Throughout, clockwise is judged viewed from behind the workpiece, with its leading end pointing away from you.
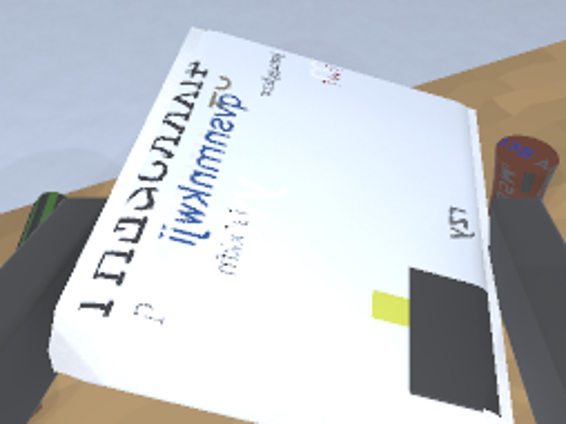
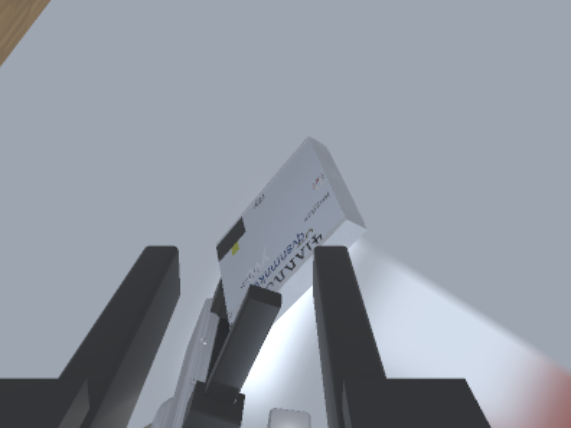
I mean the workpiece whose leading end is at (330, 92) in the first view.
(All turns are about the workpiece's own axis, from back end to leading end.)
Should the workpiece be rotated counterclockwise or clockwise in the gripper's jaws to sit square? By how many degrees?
Counterclockwise, 17°
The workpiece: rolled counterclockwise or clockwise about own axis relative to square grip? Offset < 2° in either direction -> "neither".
Clockwise
